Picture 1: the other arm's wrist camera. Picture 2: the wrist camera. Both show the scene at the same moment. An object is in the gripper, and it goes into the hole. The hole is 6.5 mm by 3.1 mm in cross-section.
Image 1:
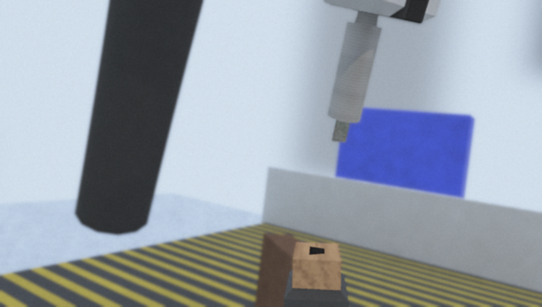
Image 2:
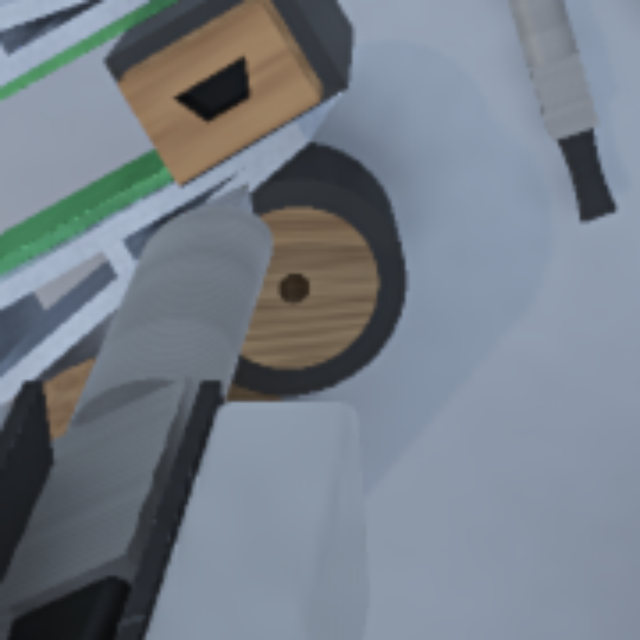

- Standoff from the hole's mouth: 23.2 mm
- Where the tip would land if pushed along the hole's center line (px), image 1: (336, 251)
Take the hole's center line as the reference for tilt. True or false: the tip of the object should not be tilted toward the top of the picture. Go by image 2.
True
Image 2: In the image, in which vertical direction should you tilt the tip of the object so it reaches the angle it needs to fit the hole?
Down
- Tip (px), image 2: (220, 216)
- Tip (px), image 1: (338, 138)
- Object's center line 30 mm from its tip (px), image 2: (105, 524)
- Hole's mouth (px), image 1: (316, 250)
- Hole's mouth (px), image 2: (219, 93)
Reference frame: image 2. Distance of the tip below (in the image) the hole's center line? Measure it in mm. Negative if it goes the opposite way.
3.5
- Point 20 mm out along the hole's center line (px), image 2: (194, 153)
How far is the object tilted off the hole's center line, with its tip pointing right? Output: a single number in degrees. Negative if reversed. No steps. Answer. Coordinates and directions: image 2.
7
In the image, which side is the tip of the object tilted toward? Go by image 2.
Right
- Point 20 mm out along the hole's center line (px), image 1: (318, 154)
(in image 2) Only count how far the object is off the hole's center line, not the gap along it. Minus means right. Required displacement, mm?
2.0 mm
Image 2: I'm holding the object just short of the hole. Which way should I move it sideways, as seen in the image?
Left.
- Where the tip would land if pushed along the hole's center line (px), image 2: (245, 137)
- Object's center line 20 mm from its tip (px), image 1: (361, 39)
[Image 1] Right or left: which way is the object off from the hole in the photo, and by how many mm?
Right, 4.0 mm
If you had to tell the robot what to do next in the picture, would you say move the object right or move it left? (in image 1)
I'd say move it left.
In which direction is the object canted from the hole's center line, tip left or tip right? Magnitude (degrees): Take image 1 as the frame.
Left, 11°
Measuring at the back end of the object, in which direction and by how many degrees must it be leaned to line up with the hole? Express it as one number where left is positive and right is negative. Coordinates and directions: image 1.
+11°
